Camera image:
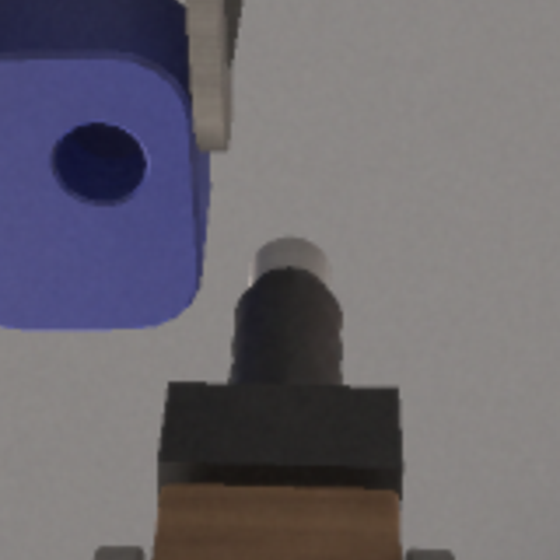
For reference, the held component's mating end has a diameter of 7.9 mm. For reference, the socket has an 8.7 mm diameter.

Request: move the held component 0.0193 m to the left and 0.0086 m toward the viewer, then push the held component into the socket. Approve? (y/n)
Yes. It's already straight, so go ahead.
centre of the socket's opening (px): (100, 164)
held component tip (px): (290, 269)
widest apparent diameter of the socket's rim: 92 px
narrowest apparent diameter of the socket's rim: 77 px
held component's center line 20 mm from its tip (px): (285, 397)
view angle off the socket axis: 32°
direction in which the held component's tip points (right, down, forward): [0.02, -0.52, 0.86]
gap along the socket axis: 0.0014 m
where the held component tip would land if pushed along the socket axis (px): (290, 260)
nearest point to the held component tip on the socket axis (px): (98, 172)
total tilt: 1°
